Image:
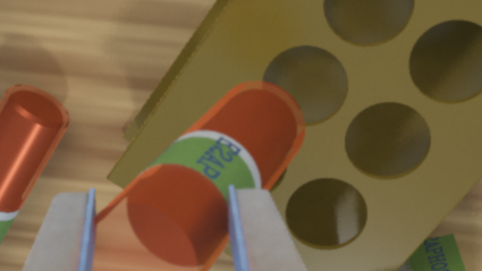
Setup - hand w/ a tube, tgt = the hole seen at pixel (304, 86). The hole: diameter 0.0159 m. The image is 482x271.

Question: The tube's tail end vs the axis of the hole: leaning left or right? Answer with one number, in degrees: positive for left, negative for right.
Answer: 17
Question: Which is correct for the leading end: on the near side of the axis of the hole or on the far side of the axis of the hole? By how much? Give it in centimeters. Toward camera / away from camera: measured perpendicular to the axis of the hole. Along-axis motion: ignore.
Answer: 0.23 cm to the near side
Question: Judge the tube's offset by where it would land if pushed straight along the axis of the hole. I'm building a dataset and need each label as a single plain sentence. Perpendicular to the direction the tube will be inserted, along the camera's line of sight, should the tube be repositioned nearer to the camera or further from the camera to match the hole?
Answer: It should be repositioned further from the camera.
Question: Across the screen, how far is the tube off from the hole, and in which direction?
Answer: 7.3 mm to the left
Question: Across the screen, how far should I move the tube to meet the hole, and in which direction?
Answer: 7.3 mm to the right
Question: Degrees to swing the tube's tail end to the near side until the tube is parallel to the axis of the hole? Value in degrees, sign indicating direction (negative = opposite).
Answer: -1
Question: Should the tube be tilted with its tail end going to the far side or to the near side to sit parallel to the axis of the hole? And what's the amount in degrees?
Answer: 1° to the far side
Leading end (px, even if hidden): [262, 122]
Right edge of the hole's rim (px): [348, 85]
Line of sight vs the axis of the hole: 20°
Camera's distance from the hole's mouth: 18.2 cm
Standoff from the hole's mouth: 2.35 cm
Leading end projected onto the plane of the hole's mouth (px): [264, 75]
